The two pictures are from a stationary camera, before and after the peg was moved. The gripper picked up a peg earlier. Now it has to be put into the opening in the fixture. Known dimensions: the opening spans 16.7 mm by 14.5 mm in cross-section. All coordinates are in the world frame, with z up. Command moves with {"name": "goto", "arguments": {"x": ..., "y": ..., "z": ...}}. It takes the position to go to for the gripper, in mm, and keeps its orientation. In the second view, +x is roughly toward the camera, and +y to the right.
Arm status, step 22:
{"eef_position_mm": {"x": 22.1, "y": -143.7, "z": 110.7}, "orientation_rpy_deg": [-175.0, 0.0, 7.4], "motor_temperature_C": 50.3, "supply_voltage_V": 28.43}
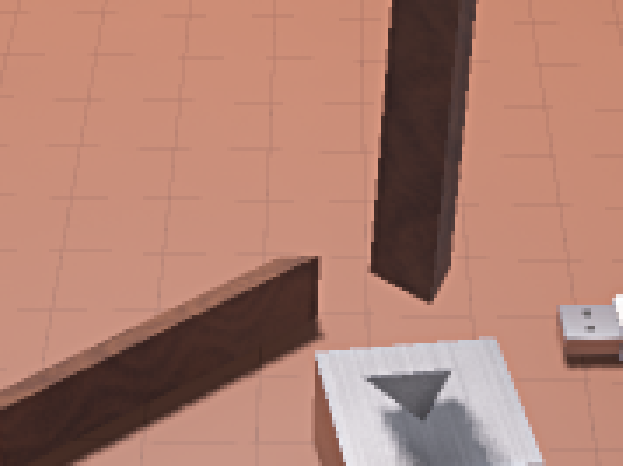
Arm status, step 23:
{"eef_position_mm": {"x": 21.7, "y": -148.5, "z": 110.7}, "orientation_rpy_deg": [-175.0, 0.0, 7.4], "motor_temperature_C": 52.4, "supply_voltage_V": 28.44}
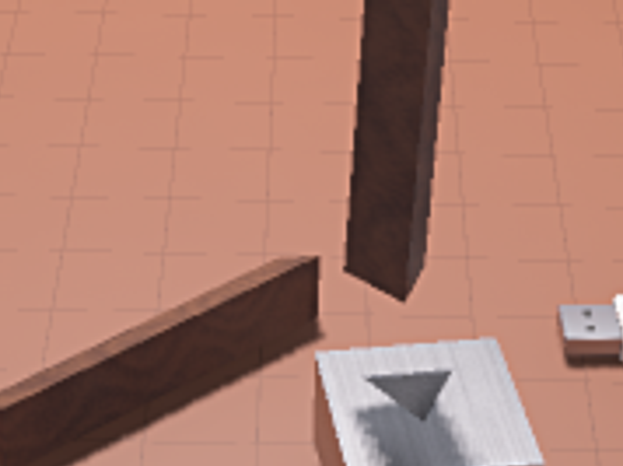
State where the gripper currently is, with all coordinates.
{"x": 21.7, "y": -148.5, "z": 110.7}
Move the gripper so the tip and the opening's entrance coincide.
{"name": "goto", "arguments": {"x": 25.1, "y": -143.8, "z": 88.4}}
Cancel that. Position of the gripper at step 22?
{"x": 22.1, "y": -143.7, "z": 110.7}
